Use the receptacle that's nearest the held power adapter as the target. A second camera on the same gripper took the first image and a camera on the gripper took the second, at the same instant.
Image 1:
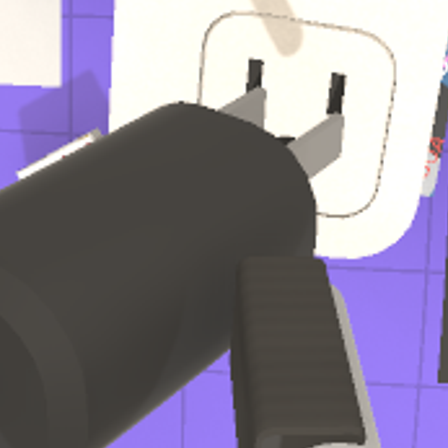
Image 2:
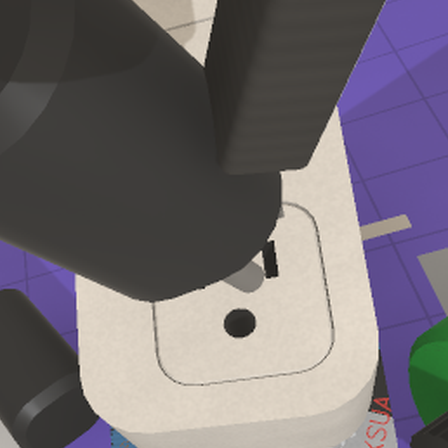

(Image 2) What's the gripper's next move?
Tilt the held power adapter's tail end 21.9° to the right, pivoting on its tip. Roll it 2.2° clockwise, as seen from its tail end. Move the held power adapter 0.35 cm to the left and 0.13 cm toward the viewer. Then guide it straight in.
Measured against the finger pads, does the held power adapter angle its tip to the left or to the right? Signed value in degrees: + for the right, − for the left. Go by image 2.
39.0
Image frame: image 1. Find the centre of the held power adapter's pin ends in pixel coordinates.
[297, 152]
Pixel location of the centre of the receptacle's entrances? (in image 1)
[291, 117]
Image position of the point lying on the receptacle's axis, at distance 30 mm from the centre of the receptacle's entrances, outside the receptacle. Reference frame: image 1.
[248, 214]
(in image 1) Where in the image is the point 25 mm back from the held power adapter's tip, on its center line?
[190, 225]
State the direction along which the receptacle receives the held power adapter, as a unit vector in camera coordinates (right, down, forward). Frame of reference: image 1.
[0.31, -0.32, 0.89]
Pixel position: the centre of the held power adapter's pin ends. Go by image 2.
[245, 245]
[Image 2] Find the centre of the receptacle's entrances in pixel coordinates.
[236, 292]
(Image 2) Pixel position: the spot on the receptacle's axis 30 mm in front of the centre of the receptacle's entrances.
[211, 212]
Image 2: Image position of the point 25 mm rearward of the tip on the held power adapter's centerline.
[157, 188]
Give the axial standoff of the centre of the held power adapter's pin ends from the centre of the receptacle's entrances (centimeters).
1.41
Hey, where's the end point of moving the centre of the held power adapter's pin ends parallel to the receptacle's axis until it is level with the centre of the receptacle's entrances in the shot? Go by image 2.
[254, 279]
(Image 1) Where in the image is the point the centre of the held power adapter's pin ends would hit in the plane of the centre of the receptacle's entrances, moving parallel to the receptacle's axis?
[313, 111]
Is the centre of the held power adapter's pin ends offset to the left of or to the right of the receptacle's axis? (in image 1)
right
